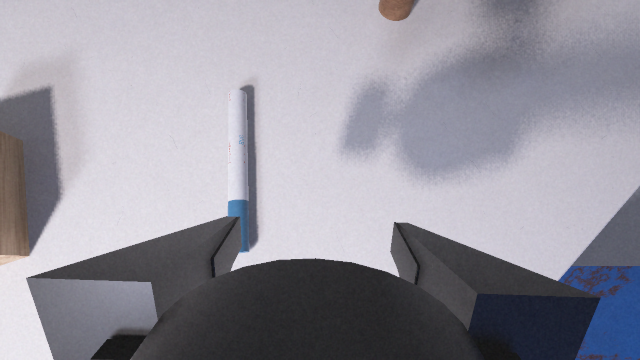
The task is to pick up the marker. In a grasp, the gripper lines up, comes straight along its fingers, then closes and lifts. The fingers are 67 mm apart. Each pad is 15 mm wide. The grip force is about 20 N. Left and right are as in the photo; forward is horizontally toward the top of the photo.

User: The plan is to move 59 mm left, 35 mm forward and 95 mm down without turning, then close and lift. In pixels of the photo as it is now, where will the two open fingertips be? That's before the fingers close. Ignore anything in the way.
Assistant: (200, 201) and (283, 204)

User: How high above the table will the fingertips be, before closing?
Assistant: 11 mm

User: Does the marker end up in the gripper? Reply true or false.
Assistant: true
